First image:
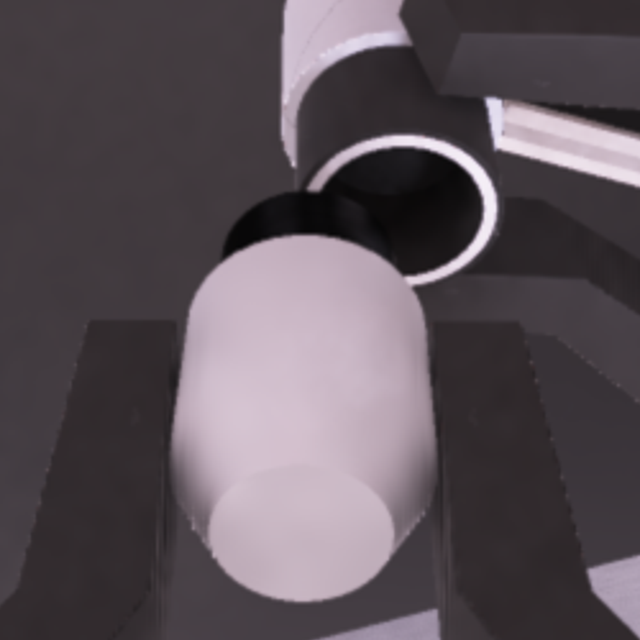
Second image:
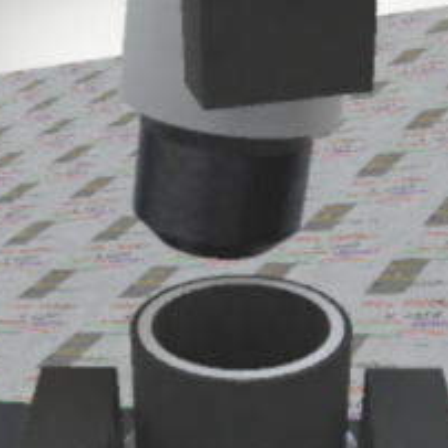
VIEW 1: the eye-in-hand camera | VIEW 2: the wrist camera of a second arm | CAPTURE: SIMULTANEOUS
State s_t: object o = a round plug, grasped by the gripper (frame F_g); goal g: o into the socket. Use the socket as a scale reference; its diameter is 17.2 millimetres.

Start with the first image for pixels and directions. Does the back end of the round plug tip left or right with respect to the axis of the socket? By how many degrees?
1 degree left

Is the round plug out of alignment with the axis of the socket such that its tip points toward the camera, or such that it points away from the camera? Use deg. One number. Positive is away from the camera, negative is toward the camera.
7

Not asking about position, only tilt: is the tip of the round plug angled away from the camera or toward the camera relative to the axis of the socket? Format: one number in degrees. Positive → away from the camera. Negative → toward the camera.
7
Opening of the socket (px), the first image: (399, 213)
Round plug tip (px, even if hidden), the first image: (308, 250)
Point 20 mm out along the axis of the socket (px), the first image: (410, 354)
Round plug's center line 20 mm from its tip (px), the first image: (305, 377)
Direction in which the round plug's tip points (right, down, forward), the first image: [0.02, -0.52, 0.85]
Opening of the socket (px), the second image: (240, 324)
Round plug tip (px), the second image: (213, 235)
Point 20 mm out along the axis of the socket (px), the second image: (241, 126)
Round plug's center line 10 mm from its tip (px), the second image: (225, 140)
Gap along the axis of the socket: 5.2 mm
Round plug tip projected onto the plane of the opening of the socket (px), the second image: (214, 282)
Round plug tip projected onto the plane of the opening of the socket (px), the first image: (308, 217)
